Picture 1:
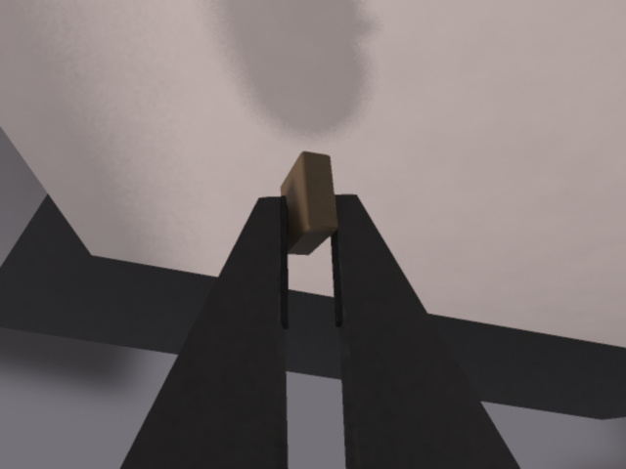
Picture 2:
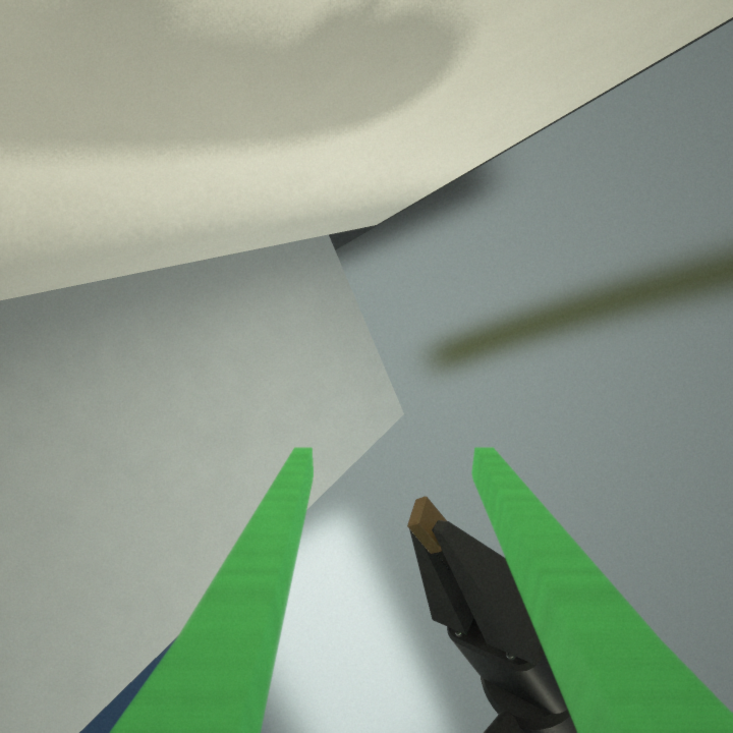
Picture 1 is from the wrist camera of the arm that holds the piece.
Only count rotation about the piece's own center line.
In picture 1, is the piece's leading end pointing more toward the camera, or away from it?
away
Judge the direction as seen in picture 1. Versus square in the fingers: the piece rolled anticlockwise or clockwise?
clockwise
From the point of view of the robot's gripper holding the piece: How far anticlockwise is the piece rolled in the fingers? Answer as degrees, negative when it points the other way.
-21.5
